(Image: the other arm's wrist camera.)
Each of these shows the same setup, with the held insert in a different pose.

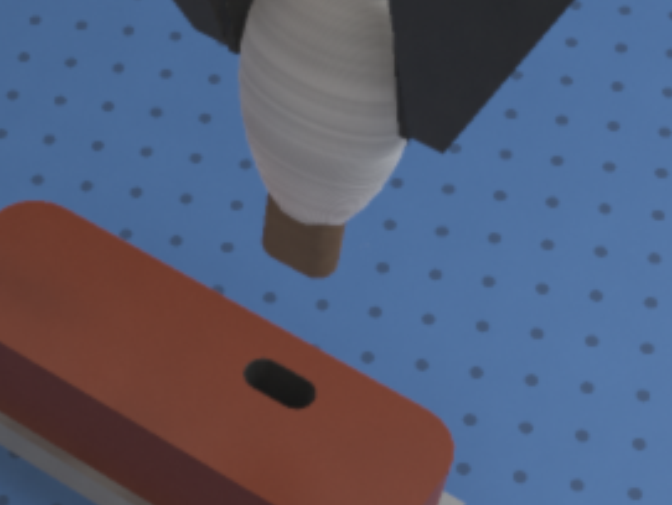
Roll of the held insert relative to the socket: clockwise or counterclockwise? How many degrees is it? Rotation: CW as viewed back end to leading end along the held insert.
0°
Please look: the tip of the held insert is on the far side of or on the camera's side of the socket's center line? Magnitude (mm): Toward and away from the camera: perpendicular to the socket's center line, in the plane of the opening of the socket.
0 mm
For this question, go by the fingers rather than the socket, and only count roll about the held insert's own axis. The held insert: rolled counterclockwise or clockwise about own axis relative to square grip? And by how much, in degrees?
0°
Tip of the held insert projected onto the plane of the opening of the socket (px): [279, 383]
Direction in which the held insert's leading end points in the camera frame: [-0.04, 0.51, 0.86]

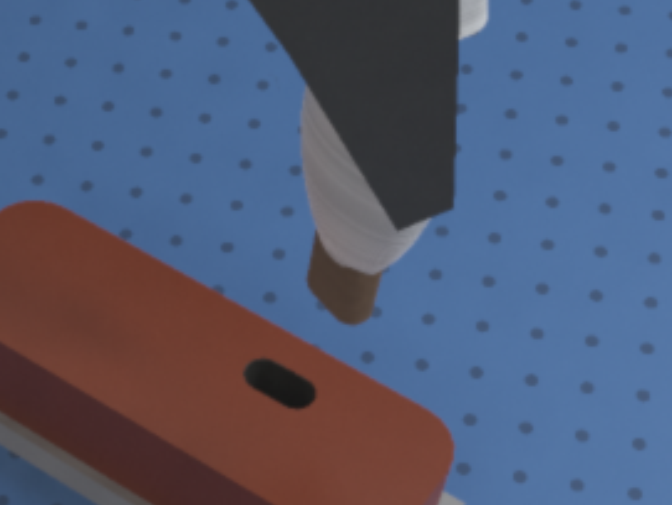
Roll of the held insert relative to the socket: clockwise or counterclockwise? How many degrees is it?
Clockwise, 21°
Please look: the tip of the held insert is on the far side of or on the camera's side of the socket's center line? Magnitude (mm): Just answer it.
Camera's side, 4 mm
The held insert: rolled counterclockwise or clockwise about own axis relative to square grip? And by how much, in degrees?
Counterclockwise, 21°
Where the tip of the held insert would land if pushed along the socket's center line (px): [317, 408]
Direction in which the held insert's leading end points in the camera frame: [-0.07, 0.54, 0.84]

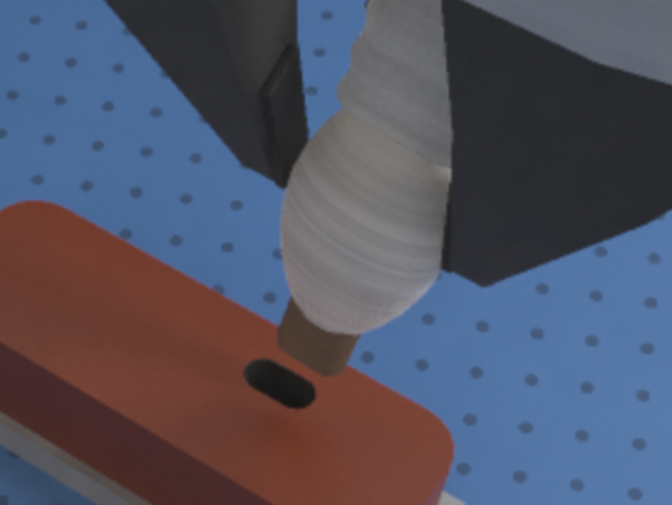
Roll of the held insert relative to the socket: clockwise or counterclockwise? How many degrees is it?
Counterclockwise, 3°
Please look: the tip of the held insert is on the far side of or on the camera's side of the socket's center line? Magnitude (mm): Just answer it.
Camera's side, 2 mm
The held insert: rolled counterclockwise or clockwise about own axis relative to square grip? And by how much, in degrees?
Clockwise, 1°
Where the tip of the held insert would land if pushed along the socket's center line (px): [302, 396]
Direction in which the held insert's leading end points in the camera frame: [-0.18, 0.47, 0.87]

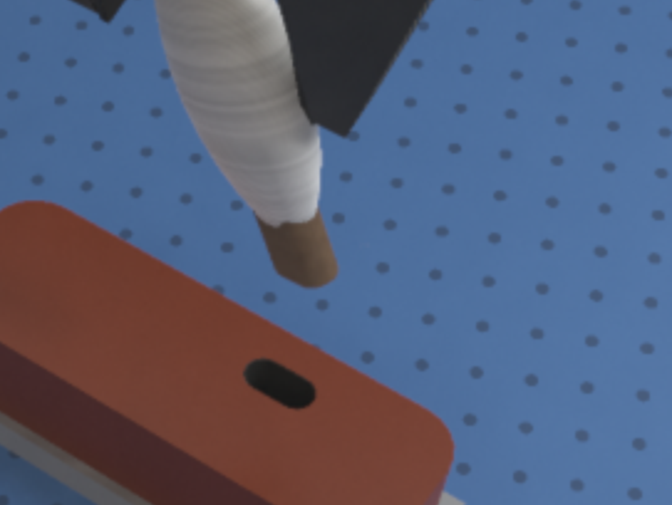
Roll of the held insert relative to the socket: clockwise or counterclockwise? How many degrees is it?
Clockwise, 20°
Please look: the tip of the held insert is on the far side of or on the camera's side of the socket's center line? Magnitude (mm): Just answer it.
Camera's side, 4 mm
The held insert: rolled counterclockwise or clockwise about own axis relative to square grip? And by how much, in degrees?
Clockwise, 20°
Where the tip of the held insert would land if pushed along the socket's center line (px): [285, 402]
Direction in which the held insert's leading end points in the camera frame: [0.34, 0.70, 0.63]

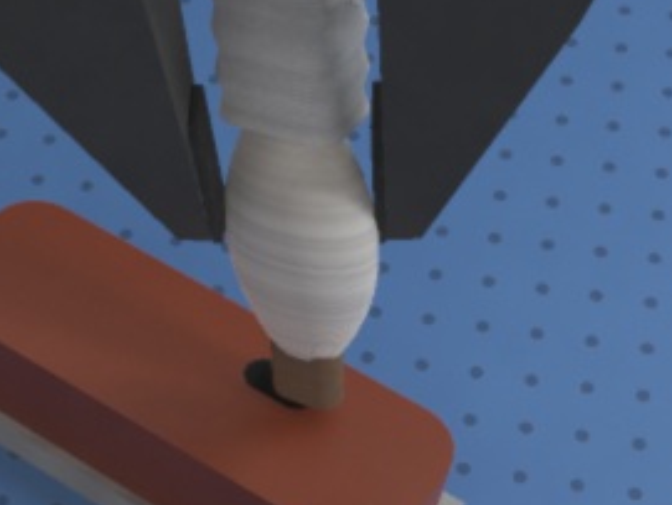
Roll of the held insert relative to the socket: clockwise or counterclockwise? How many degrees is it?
Counterclockwise, 2°
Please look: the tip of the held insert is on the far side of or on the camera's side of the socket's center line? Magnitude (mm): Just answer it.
Camera's side, 3 mm
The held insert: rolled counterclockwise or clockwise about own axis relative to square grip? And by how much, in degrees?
Clockwise, 26°
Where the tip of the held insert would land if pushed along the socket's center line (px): [307, 400]
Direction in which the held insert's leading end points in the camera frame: [0.10, 0.65, 0.76]

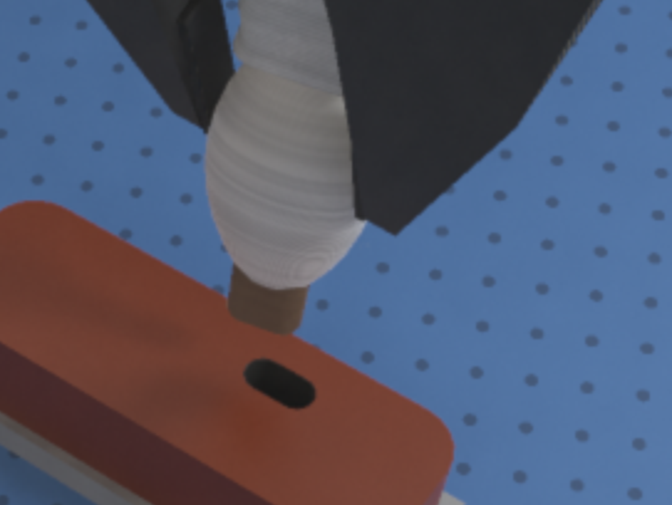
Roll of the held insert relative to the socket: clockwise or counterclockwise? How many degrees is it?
Counterclockwise, 13°
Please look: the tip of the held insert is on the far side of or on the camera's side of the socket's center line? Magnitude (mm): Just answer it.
Far side, 2 mm
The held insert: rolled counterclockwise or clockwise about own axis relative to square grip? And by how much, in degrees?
Counterclockwise, 13°
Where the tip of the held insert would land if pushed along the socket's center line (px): [257, 368]
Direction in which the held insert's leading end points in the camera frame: [-0.08, 0.50, 0.86]

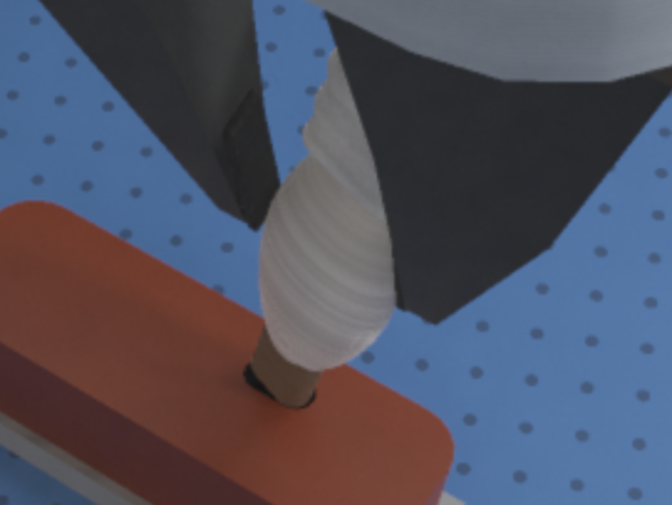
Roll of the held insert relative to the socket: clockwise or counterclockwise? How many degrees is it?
Clockwise, 16°
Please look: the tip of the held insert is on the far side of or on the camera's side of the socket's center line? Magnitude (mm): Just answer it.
0 mm
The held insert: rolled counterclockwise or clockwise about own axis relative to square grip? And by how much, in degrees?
Clockwise, 16°
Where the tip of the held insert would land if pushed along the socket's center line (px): [279, 383]
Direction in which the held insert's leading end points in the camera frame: [-0.19, 0.45, 0.87]

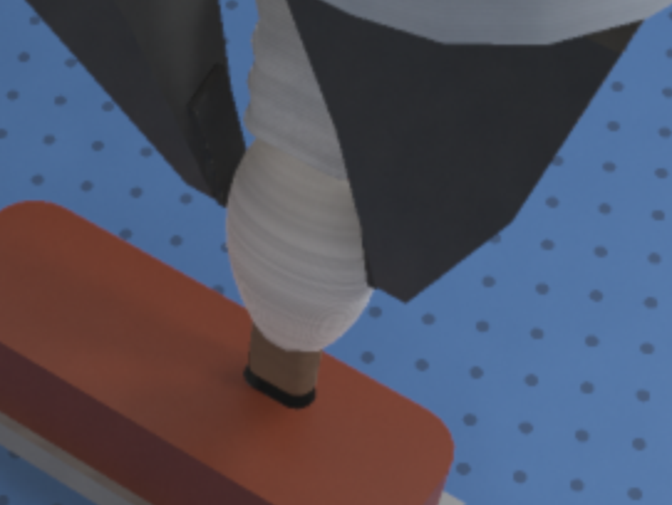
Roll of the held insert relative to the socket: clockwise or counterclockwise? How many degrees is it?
0°
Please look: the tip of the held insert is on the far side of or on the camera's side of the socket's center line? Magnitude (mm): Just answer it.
0 mm
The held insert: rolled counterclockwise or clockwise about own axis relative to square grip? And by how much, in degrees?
0°
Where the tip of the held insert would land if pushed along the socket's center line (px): [279, 383]
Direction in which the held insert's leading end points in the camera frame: [-0.05, 0.51, 0.86]
